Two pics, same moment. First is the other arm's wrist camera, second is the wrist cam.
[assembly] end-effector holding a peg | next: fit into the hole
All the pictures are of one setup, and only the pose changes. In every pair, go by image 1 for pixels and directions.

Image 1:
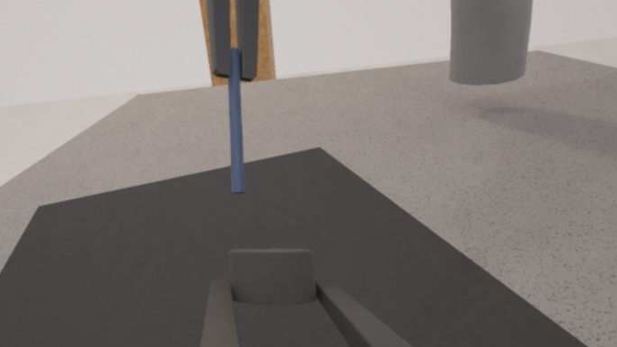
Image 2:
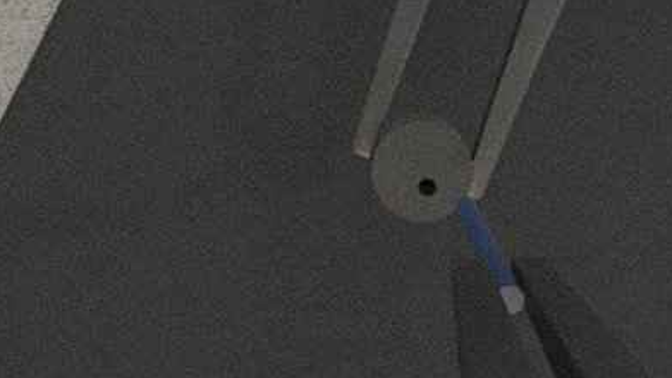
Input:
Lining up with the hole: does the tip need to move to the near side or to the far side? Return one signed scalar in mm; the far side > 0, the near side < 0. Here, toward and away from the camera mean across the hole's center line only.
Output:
4.8
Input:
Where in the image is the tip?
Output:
(238, 192)

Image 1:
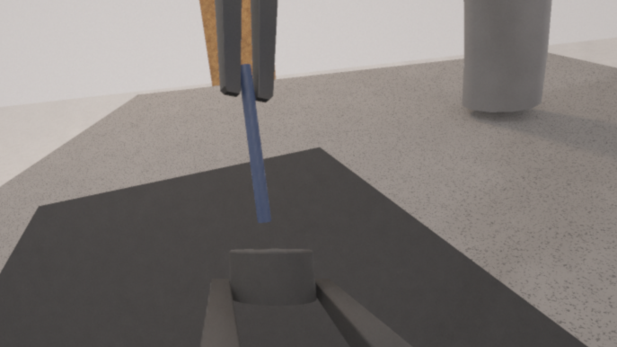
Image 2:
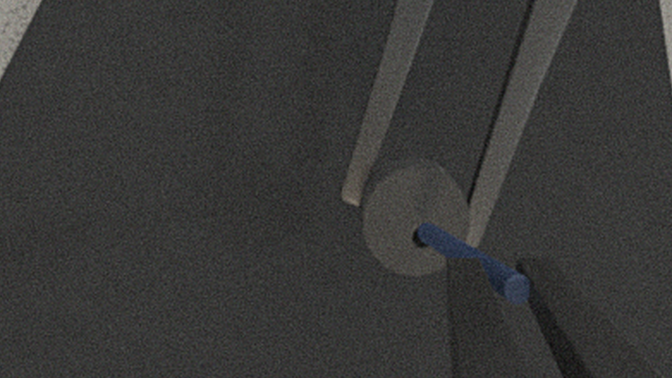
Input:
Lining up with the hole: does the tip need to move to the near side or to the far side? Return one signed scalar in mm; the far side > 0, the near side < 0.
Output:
4.3
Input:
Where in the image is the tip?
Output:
(264, 221)

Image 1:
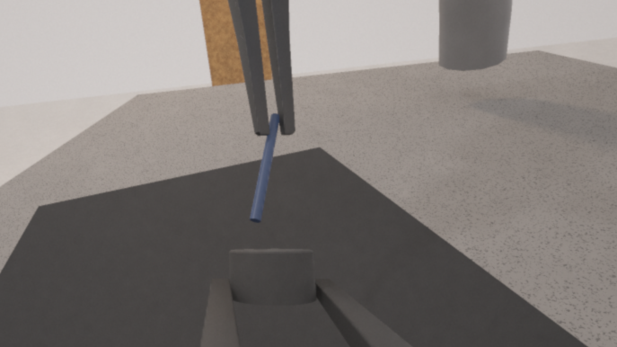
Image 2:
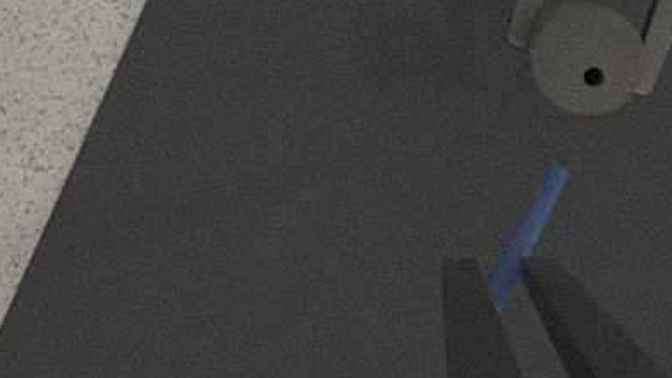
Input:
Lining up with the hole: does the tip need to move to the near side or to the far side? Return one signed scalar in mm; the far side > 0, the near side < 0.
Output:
-26.5
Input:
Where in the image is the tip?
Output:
(255, 220)
